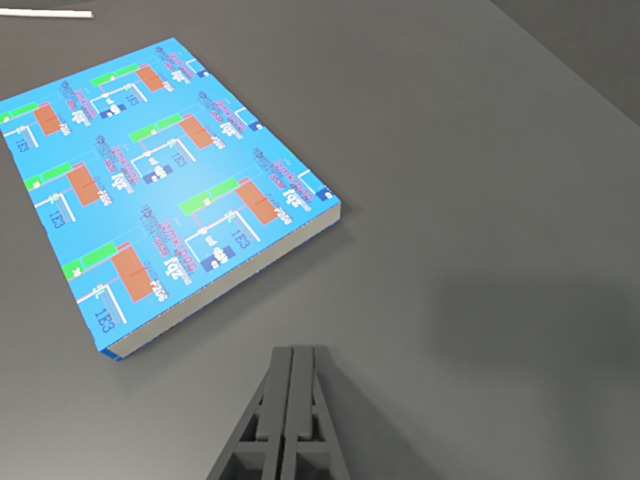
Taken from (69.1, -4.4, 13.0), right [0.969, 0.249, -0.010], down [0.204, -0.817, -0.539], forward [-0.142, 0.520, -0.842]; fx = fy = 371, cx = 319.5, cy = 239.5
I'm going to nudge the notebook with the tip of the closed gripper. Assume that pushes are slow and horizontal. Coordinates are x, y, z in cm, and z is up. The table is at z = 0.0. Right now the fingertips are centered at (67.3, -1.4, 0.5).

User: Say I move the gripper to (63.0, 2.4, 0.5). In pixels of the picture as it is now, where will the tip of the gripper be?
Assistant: (218, 239)

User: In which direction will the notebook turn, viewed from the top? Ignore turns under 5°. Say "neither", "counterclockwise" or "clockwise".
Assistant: neither
